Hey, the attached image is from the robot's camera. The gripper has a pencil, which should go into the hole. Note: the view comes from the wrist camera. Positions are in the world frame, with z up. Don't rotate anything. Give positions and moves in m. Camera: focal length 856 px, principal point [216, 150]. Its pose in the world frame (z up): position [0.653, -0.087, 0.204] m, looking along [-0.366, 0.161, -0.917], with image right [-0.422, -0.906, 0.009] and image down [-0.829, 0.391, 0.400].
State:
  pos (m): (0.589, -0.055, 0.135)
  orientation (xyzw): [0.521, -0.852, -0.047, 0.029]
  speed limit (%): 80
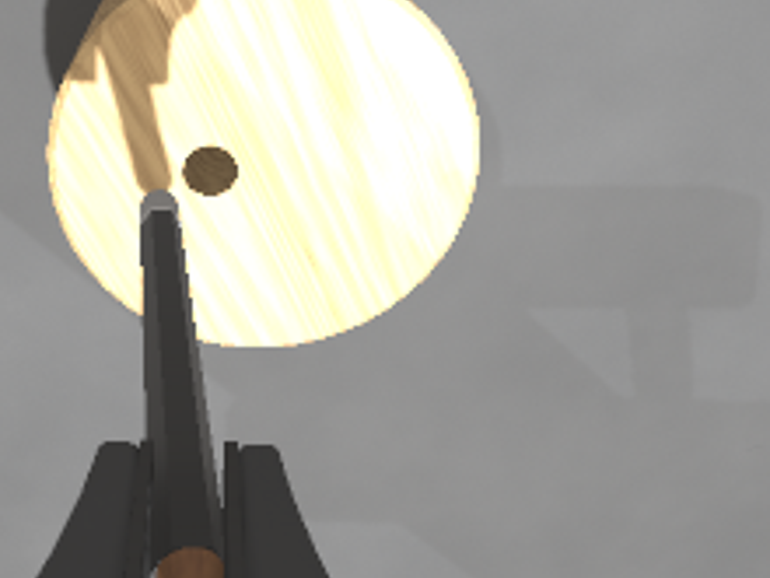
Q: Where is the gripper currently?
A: (0.589, -0.055, 0.135)
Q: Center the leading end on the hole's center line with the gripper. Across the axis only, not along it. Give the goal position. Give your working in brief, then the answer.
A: Now at (0.589, -0.055, 0.135)
Move by (0.000, -0.011, 0.000)
x: 0.589 + 0.000 = 0.589
y: -0.055 - 0.011 = -0.066
z: 0.135 + 0.000 = 0.135
Answer: (0.589, -0.066, 0.135)
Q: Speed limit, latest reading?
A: 80%
